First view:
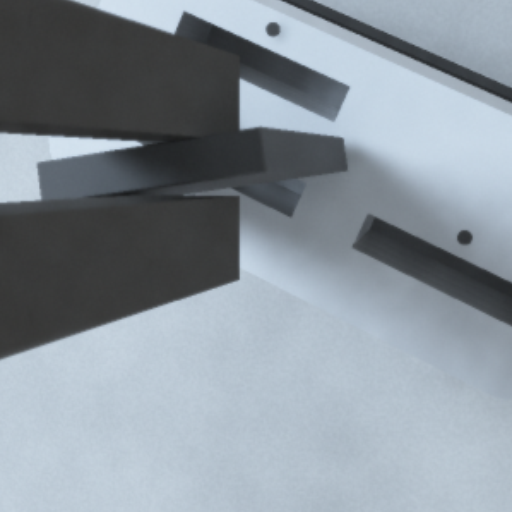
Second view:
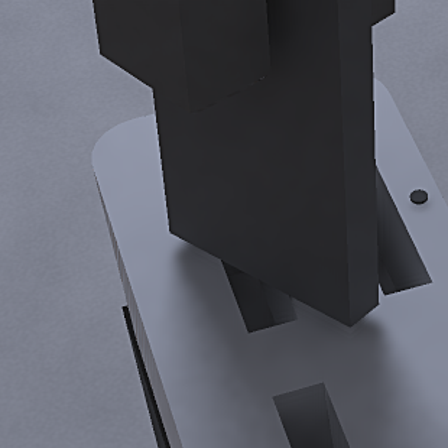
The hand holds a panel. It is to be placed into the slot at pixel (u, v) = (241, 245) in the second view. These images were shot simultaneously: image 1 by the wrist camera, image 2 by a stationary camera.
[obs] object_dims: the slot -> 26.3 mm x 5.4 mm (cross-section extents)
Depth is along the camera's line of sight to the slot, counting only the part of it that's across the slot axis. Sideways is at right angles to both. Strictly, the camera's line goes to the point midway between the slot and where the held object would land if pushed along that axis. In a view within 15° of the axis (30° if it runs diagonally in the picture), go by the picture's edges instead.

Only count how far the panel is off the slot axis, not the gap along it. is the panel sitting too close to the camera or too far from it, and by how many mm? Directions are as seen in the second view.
too close to the camera, 5.7 mm

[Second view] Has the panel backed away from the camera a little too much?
No

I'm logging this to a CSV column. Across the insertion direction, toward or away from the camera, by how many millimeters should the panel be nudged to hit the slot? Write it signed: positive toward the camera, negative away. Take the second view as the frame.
-5.7

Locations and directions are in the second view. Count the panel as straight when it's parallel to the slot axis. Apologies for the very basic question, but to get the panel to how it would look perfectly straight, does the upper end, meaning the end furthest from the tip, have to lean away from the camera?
No

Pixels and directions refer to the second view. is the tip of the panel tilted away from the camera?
no

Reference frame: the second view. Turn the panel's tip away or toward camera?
away

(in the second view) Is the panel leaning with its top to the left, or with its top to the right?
Top to the right

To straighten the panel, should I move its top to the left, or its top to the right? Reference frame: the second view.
Top to the left

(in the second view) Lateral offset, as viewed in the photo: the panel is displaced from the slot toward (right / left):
Right

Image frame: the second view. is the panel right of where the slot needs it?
yes

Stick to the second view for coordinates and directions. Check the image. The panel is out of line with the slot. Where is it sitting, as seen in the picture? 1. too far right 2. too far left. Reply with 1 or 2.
1

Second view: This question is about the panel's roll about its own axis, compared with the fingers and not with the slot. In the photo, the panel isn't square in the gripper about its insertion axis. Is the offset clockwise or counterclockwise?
Counterclockwise

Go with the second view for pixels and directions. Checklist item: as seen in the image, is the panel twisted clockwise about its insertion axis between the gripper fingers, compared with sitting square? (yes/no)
No

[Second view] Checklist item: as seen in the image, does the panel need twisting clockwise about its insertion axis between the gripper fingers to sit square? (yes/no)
Yes

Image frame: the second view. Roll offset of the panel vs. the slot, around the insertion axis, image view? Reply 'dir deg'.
ccw 34
